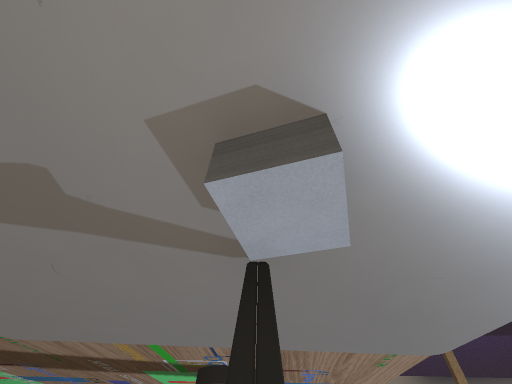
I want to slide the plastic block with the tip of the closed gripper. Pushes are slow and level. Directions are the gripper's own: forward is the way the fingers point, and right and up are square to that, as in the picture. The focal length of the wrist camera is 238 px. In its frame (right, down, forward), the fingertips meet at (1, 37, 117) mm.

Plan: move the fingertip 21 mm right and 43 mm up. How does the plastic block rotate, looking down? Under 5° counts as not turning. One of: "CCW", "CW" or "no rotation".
CCW

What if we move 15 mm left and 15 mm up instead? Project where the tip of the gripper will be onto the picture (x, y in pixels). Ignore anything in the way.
(225, 248)

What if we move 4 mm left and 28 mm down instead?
(250, 292)

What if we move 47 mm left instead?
(162, 264)
